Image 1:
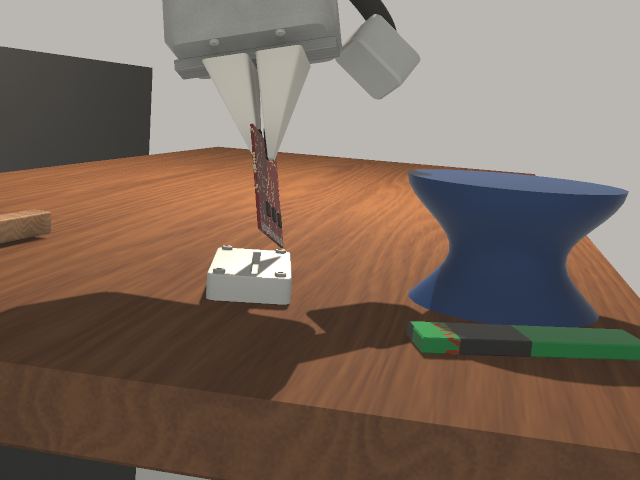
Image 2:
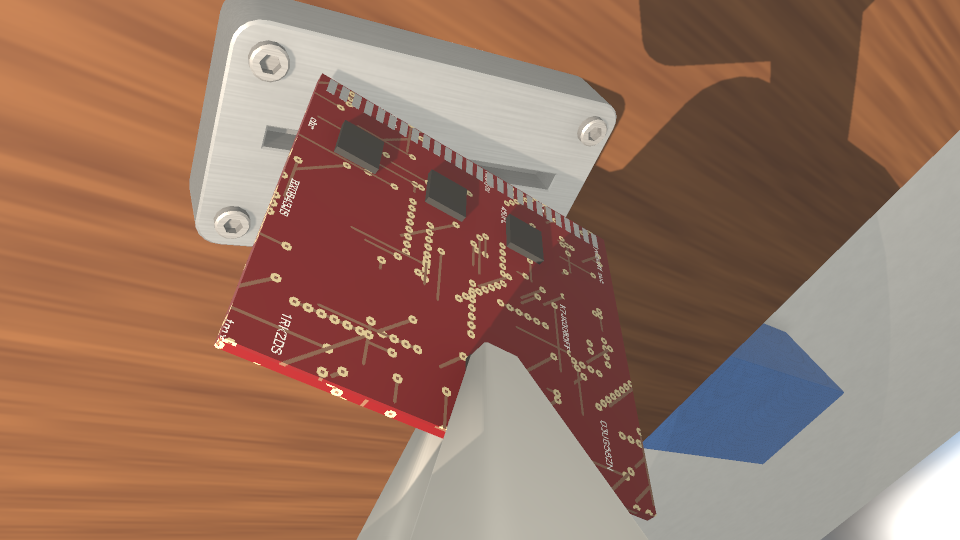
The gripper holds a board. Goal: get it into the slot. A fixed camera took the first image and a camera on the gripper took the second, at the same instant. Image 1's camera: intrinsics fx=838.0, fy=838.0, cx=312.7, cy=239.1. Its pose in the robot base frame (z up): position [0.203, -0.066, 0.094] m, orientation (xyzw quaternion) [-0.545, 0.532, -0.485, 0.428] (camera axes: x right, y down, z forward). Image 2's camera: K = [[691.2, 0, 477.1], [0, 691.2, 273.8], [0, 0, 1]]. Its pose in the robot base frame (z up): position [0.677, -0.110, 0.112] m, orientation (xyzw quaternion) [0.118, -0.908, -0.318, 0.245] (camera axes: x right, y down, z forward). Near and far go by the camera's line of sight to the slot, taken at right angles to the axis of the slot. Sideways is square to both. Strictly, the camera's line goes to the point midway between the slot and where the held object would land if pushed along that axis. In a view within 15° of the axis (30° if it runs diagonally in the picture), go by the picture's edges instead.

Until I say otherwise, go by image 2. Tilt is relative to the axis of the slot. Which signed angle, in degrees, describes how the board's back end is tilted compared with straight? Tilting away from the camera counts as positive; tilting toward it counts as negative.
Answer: -11°
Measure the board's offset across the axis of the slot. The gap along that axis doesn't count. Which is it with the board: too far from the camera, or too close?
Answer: Too close to the camera, 3.8 mm.
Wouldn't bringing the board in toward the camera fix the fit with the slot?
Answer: No
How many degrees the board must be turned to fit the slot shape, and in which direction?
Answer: 11° counterclockwise
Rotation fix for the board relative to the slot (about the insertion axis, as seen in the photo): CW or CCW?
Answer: CCW
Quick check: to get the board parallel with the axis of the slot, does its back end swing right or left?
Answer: Right
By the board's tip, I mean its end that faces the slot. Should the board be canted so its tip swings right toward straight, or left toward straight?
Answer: Left
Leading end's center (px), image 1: [271, 238]
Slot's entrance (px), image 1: [255, 262]
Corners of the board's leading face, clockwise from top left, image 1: [258, 229], [261, 228], [283, 247], [280, 248]
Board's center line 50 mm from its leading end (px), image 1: [264, 144]
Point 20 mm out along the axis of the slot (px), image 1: [258, 223]
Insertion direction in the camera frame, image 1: [-0.07, 0.98, 0.16]
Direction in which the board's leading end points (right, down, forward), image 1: [0.08, 0.98, -0.19]
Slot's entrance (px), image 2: [426, 162]
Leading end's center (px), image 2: [473, 166]
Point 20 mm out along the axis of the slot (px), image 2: [466, 229]
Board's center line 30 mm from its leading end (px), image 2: [469, 296]
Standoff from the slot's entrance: 12.6 mm
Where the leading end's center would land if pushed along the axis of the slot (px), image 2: [446, 128]
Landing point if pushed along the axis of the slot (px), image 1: [269, 263]
